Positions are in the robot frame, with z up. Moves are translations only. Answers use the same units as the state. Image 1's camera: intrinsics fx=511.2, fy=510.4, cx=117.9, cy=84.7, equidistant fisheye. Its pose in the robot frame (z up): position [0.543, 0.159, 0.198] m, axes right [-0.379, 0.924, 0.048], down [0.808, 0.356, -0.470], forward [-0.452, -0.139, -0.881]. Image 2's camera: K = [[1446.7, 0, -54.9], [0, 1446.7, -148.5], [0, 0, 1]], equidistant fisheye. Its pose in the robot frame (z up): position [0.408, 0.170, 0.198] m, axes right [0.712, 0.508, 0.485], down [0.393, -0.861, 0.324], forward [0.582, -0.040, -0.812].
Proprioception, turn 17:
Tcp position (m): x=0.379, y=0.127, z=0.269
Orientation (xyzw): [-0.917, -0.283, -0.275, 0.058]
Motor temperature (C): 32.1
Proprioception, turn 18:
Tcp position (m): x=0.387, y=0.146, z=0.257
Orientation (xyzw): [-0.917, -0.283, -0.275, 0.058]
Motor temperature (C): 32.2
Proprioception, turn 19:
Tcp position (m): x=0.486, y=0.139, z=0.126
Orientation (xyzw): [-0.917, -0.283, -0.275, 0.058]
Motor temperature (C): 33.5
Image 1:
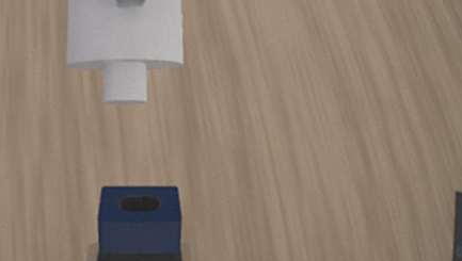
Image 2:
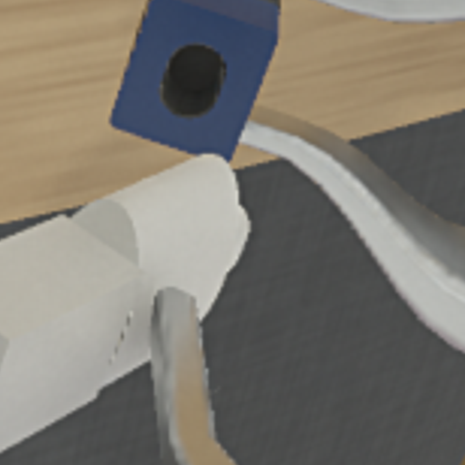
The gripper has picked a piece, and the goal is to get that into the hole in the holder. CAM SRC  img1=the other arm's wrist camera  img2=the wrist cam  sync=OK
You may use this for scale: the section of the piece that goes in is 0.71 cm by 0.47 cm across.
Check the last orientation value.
[-0.917, -0.283, -0.275, 0.058]
